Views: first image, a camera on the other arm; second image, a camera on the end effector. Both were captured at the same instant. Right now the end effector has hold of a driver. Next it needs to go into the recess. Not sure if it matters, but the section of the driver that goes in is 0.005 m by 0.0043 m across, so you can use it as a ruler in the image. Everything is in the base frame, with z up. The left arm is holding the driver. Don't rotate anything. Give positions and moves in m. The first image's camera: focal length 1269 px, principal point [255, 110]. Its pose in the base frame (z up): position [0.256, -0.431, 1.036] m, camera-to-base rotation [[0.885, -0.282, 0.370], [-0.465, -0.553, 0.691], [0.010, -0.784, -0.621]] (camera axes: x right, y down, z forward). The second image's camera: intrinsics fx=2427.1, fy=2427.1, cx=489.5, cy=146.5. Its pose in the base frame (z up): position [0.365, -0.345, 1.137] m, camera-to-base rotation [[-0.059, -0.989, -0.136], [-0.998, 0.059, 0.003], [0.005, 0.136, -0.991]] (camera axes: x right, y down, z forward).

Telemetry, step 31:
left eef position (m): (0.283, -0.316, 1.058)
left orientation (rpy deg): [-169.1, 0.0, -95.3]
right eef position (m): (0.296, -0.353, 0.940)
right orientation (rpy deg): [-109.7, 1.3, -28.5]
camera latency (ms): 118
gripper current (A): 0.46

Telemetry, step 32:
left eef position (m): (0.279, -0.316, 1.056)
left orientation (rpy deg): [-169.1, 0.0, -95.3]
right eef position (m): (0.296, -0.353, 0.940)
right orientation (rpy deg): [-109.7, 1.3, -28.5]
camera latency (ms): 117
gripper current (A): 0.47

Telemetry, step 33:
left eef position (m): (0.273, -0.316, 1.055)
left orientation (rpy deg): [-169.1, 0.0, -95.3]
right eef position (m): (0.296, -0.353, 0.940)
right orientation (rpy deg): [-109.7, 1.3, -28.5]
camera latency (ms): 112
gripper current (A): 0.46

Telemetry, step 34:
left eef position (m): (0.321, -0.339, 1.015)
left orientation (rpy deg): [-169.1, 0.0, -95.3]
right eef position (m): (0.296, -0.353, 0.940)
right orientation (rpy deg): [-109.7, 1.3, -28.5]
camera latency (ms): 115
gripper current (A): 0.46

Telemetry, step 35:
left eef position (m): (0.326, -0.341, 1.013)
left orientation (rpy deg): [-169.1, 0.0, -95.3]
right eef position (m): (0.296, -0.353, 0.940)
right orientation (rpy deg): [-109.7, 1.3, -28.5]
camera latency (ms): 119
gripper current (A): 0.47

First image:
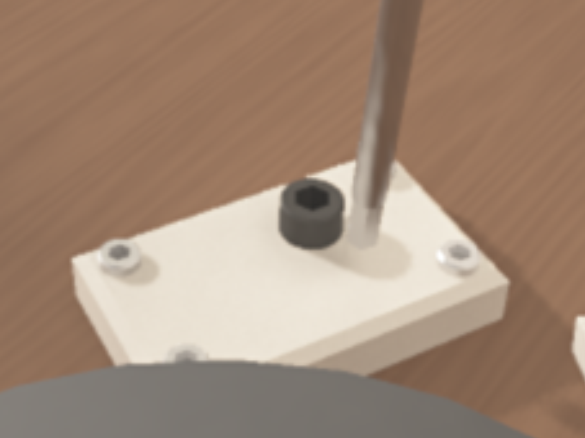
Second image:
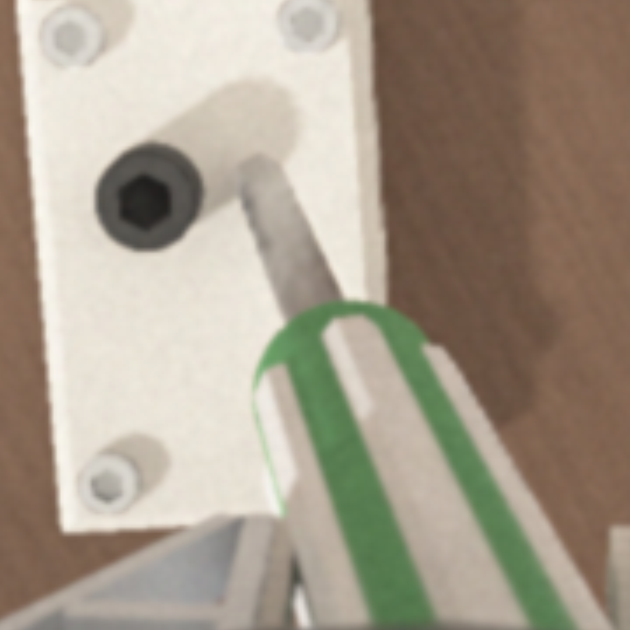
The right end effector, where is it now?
(0.296, -0.353, 0.940)
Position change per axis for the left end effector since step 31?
(0.043, -0.025, -0.045)
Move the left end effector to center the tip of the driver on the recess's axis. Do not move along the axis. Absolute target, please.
(0.324, -0.330, 1.013)
